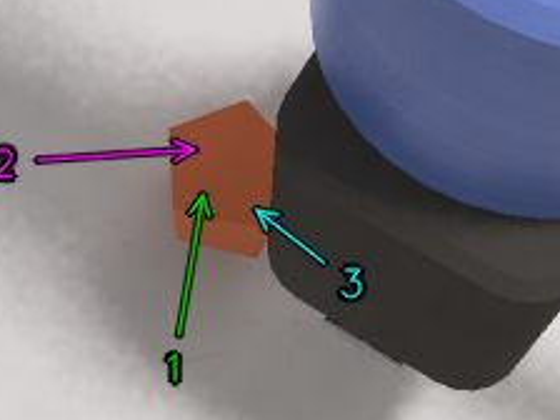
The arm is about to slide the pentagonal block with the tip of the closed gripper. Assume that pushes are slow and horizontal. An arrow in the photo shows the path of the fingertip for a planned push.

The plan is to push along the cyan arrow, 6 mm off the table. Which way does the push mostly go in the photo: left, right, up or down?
left

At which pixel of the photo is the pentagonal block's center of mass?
(229, 180)

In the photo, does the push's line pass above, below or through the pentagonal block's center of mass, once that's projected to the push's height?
Through it

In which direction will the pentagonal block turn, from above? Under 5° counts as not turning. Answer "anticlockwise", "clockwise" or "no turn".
no turn
